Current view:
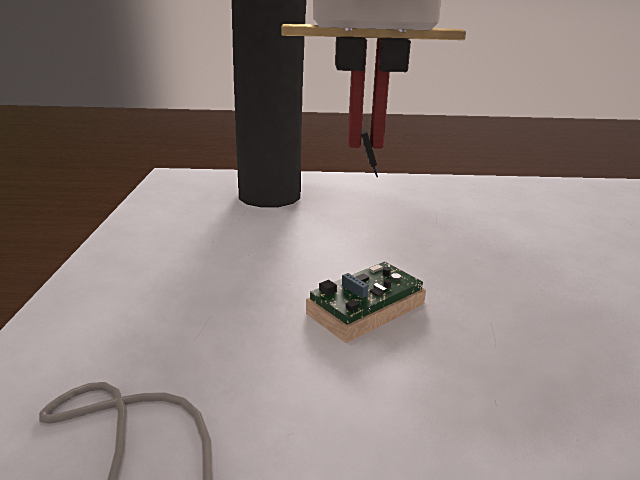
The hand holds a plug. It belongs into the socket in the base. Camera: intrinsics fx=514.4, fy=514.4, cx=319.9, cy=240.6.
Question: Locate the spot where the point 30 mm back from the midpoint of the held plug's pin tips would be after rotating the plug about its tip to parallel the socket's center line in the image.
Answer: (379, 134)
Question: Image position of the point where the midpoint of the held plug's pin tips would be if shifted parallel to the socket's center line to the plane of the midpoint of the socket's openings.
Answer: (369, 272)
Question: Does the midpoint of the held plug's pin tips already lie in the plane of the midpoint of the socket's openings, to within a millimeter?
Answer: no
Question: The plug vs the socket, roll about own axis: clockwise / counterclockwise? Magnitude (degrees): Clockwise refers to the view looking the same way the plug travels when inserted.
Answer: clockwise, 37.9°
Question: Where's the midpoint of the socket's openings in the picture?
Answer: (355, 279)
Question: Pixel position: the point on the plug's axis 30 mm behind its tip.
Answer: (364, 135)
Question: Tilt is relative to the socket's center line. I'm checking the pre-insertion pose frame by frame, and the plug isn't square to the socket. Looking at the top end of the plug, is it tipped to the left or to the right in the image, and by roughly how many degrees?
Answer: To the left, about 20.2°
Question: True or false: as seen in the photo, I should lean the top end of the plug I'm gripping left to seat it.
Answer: False
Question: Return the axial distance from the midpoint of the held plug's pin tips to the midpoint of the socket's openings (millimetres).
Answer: 82.4 mm
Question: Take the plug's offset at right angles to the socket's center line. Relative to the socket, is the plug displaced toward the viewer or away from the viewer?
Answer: Away from the viewer
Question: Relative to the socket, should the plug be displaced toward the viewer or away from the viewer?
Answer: Toward the viewer
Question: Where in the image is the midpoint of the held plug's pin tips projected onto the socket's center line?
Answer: (361, 180)
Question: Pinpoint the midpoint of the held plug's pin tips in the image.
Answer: (376, 174)
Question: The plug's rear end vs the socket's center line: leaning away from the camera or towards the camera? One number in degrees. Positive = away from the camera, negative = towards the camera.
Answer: 3.7
